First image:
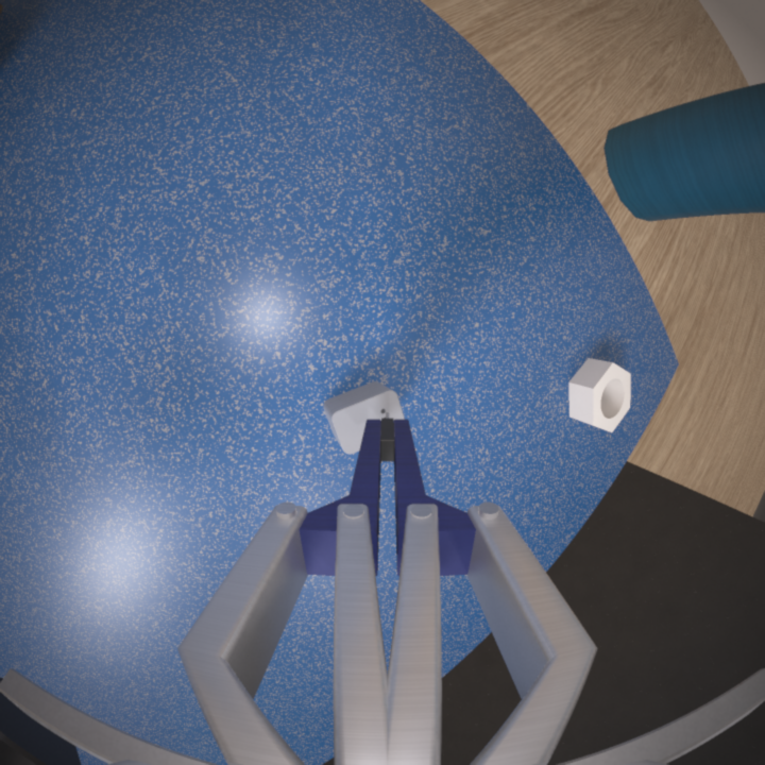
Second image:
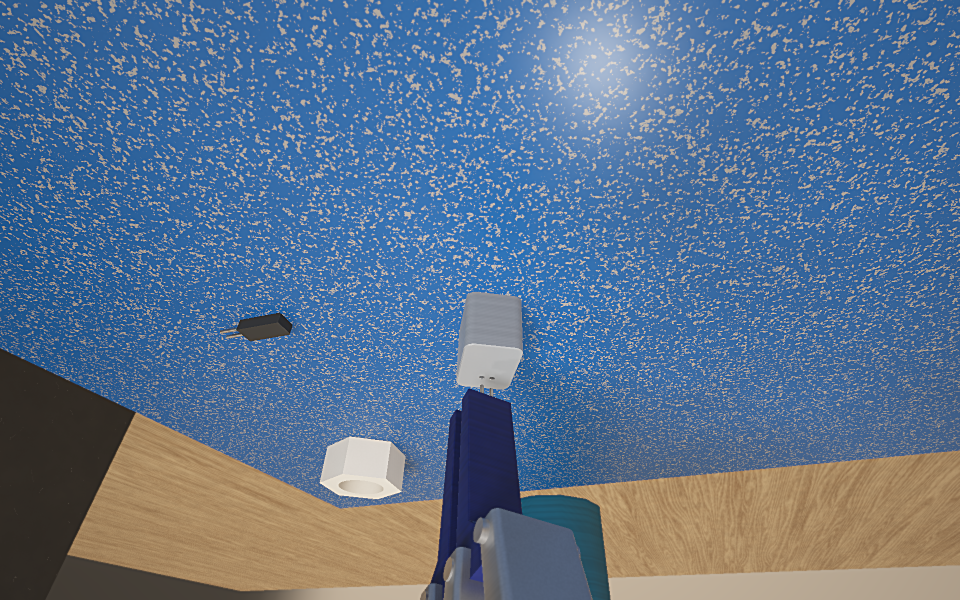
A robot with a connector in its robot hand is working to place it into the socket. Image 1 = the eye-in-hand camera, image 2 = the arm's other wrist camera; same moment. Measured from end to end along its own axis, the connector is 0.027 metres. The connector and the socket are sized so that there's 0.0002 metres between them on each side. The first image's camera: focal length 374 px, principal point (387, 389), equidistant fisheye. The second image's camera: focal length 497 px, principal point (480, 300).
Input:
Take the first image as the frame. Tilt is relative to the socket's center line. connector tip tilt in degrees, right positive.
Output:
18.6

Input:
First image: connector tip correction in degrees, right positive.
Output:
-18.6

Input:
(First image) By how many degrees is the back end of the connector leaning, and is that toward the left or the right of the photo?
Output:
18.6°, toward the left.

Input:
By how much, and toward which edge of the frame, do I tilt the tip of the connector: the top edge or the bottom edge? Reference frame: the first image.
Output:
7.5° toward the bottom edge

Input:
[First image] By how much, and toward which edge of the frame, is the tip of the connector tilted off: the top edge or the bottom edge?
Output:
7.5° toward the top edge

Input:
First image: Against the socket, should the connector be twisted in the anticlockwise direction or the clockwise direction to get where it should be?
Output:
anticlockwise
